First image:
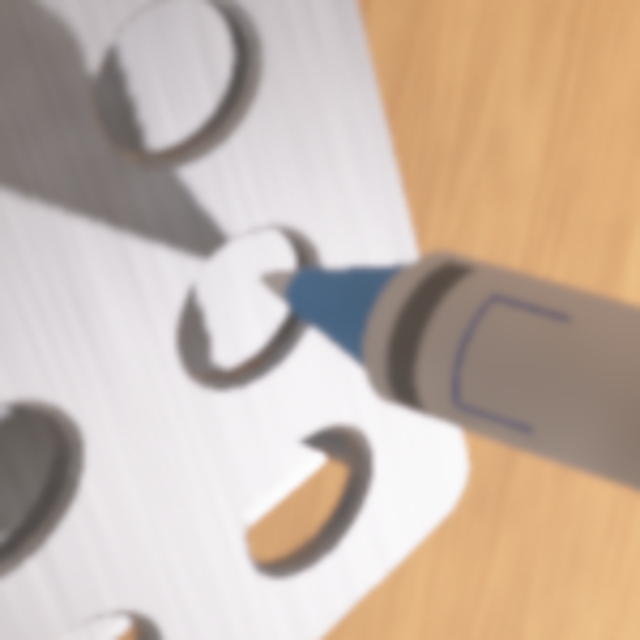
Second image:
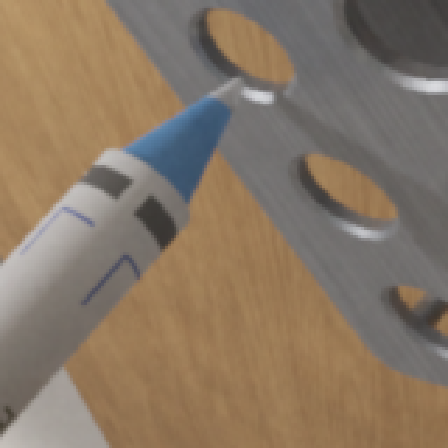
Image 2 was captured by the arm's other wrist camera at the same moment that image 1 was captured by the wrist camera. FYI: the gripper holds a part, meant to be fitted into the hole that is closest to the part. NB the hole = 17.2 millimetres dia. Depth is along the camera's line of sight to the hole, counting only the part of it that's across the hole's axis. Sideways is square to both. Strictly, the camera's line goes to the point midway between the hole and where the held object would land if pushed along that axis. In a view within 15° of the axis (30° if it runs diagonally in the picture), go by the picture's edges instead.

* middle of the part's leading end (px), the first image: (265, 277)
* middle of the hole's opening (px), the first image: (253, 307)
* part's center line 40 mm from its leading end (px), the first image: (547, 367)
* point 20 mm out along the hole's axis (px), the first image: (383, 362)
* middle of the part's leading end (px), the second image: (240, 81)
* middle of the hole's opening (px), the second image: (239, 56)
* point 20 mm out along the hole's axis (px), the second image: (156, 142)
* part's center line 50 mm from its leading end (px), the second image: (32, 313)
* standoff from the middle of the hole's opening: 1.5 mm
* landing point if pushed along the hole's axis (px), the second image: (246, 75)
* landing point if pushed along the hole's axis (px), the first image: (256, 273)
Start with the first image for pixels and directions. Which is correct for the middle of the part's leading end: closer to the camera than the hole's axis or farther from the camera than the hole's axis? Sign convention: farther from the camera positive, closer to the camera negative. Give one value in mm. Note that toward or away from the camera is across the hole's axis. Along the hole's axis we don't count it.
-2.2
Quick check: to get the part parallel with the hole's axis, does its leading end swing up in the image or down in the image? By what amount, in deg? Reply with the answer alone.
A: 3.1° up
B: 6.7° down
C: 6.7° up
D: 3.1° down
A
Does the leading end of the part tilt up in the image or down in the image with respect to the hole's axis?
down
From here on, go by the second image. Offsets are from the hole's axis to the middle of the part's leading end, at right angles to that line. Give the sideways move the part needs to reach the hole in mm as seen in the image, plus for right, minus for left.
-2.8 mm
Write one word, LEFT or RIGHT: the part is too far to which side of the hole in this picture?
RIGHT
